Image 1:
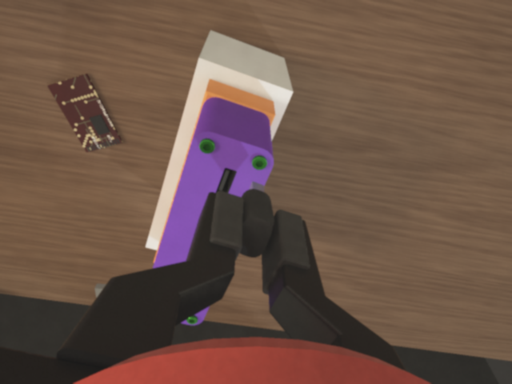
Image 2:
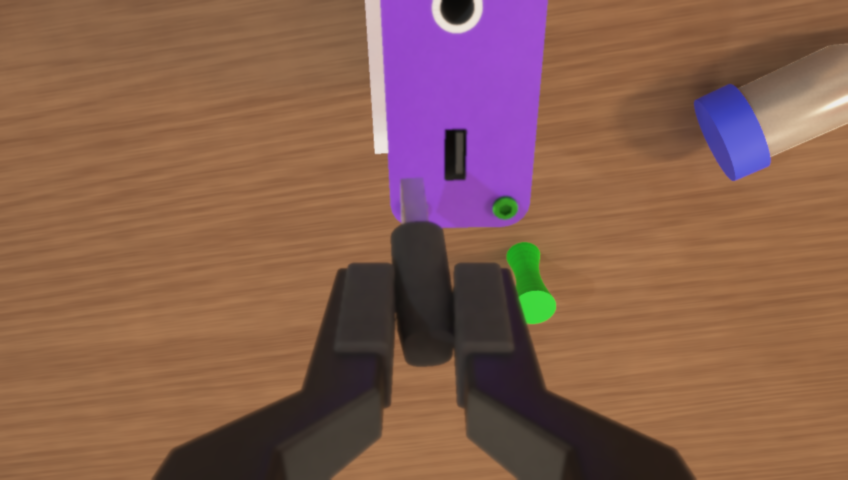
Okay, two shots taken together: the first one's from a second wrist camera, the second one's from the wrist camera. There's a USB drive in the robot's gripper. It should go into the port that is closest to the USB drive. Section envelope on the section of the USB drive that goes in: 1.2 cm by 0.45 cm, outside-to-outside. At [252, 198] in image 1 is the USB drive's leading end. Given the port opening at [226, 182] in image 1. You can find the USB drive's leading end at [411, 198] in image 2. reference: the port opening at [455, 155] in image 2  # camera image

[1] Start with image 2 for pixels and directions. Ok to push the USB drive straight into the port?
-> No. Swing the USB drive's rear end 5 degrees left and 16 degrees closer to the camera, pivoting on its leading end. Shift the USB drive 9 mm right and 4 mm closer to the camera. Then push it straight in.

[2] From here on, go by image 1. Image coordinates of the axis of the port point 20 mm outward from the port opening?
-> [222, 213]

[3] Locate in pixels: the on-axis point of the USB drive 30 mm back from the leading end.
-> [253, 230]

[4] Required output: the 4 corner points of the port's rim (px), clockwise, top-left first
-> [225, 167], [237, 171], [227, 196], [215, 193]

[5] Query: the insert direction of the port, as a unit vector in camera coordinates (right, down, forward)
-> [0.00, -0.55, 0.83]

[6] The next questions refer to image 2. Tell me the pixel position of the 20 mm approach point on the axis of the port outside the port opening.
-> [459, 203]

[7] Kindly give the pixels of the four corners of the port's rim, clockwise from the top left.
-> [444, 128], [467, 128], [466, 180], [444, 180]

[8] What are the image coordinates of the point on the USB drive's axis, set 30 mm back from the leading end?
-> [426, 324]

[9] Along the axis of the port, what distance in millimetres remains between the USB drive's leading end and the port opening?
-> 11 mm

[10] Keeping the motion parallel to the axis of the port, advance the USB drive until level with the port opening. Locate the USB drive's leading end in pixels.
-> [412, 171]

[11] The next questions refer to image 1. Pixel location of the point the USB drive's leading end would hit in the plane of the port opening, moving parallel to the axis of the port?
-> [252, 181]

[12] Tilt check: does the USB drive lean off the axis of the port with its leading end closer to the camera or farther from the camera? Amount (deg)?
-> Farther, 17 degrees

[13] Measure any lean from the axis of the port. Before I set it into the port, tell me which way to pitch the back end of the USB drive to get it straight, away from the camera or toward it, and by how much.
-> Away from the camera by 17°

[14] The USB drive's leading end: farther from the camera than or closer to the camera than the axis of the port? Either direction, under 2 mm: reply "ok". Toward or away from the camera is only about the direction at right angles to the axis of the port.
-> ok

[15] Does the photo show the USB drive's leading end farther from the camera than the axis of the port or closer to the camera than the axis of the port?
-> Closer
